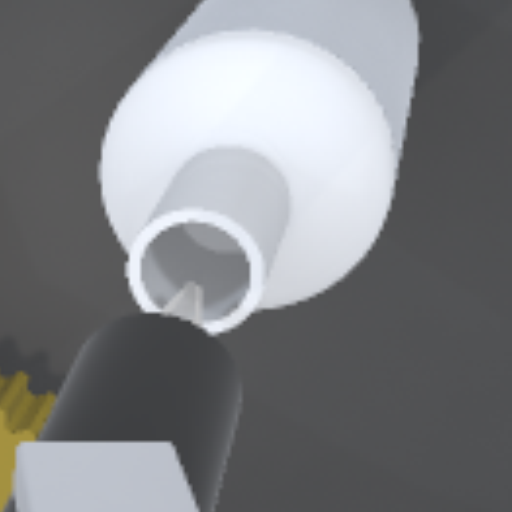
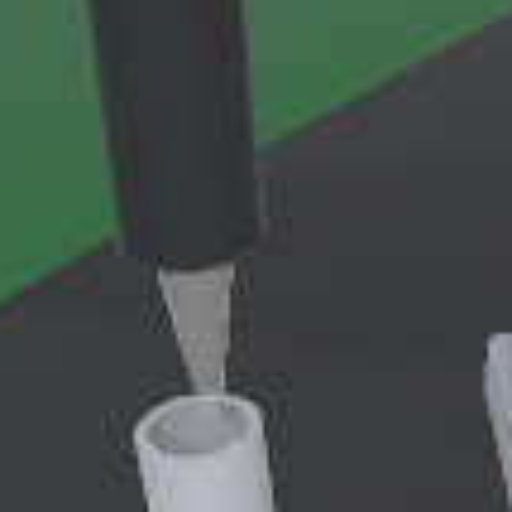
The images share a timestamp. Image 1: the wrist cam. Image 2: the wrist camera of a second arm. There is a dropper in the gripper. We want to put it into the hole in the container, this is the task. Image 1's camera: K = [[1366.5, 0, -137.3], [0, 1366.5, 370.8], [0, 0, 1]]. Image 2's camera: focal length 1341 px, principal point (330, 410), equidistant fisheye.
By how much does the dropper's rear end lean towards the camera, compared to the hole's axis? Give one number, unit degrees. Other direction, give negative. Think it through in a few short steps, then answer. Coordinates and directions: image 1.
Tip at (192, 289)
20 mm back along its center line: (160, 376)
If it were straight, that would be at (154, 369)
The difference has a component of 3.9 px further from the camera
At about 9.28 px/mm, that's 3.9 / 9.28 = 0.4 mm
Its rear end leans asin(0.4 / 20) = 1° that way, so its tip points nearer to the camera
Answer: -1
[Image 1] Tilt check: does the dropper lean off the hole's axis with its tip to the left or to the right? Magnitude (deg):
left, 2°
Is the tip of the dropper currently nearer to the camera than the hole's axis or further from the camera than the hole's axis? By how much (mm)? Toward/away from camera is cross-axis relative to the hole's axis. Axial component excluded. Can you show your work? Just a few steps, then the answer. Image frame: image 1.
Image 1: tip at (192, 289), hole at (194, 273)
Image 2: tip at (213, 423), hole at (197, 427)
Let g be the gap along the axis, d the offset away from image 1's camera, and s the offset to the right in image 1
s ≈ 0.5 mm
In image 1 it looks 1.7 mm out along the axis: 0.41 g + 0.91 d = 1.7
In image 2 it looks 0.2 mm out along the axis: 0.85 g - 0.15 d + 0.5 s = 0.2
Solving: g = 0.3 mm, d = 1.8 mm
Answer: further, 1.8 mm
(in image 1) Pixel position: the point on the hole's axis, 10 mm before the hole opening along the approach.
(176, 310)
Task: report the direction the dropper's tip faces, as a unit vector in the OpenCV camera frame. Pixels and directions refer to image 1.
[0.35, -0.46, 0.81]
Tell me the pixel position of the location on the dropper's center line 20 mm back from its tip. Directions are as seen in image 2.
(193, 258)
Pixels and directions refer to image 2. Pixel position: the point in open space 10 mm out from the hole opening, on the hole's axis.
(185, 349)
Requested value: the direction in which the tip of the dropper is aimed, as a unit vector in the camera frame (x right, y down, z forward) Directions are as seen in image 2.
[0.07, 0.87, 0.49]
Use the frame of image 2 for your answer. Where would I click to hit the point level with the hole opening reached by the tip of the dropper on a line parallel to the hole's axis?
(213, 424)
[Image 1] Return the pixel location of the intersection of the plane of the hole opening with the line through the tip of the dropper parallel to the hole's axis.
(192, 289)
